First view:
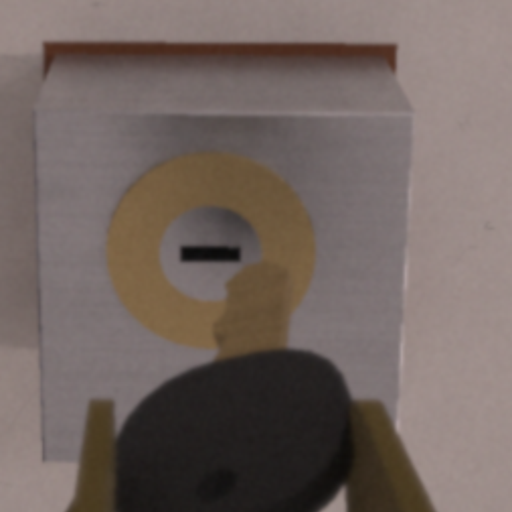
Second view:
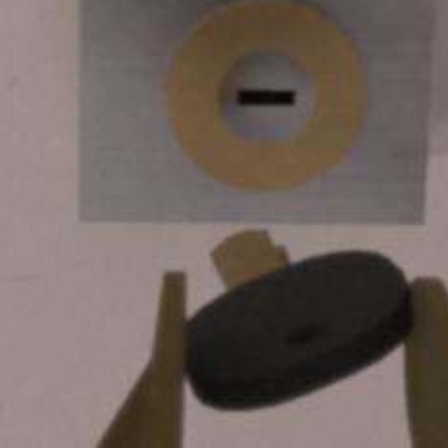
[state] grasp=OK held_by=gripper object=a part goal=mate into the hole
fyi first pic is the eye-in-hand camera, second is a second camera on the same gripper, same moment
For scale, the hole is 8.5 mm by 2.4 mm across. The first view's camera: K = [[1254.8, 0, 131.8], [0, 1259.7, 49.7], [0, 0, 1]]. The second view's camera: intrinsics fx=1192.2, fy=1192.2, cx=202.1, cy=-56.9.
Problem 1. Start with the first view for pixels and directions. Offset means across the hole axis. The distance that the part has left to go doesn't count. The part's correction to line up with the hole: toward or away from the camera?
Away
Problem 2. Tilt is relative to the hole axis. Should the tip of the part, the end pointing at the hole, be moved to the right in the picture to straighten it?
No
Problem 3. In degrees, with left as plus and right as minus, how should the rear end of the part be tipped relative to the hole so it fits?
-8°
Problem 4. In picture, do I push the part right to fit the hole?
No
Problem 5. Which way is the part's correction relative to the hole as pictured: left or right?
Left
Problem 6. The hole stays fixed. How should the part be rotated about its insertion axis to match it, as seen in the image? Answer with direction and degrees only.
clockwise 20 degrees
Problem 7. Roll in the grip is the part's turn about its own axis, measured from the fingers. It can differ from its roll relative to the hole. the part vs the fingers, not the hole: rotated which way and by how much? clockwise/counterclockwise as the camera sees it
counterclockwise, 21°
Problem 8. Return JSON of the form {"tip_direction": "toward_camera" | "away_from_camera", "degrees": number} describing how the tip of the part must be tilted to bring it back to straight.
{"tip_direction": "away_from_camera", "degrees": 8}
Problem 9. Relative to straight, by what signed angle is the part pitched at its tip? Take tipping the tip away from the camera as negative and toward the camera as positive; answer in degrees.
+8°
